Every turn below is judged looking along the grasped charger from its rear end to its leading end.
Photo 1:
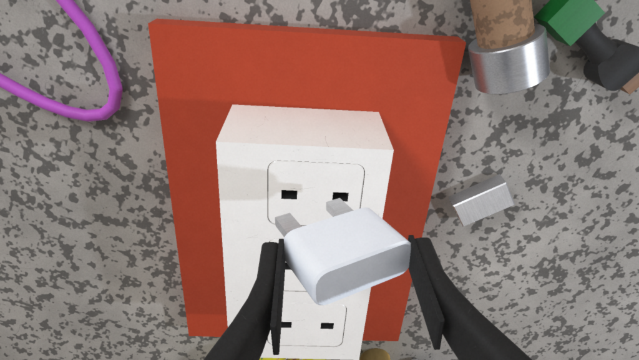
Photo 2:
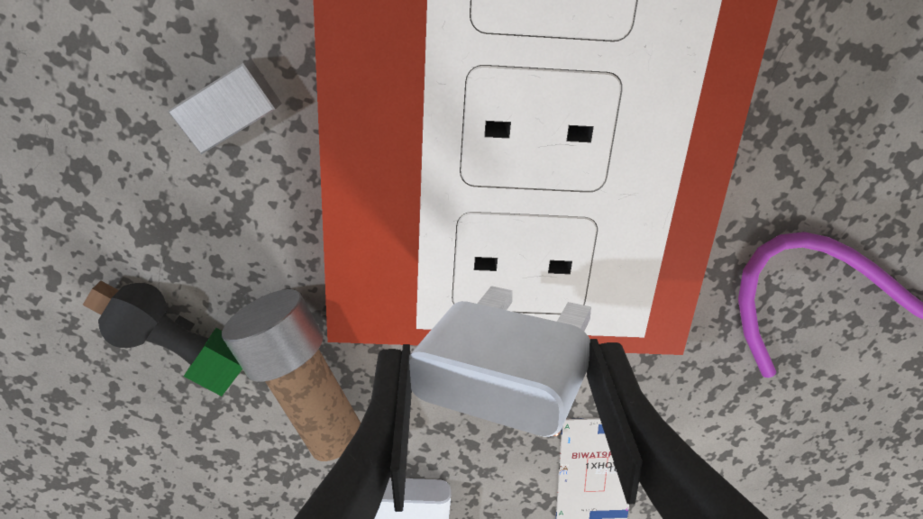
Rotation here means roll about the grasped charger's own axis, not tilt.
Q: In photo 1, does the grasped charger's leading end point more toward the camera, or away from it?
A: Away
